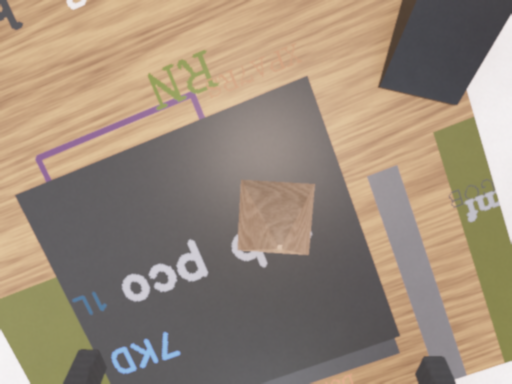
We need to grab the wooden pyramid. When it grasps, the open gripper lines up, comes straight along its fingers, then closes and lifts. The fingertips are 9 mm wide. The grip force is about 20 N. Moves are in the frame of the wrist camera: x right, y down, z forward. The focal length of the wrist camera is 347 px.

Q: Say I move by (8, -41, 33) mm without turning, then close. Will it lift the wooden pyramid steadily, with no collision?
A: Yes.
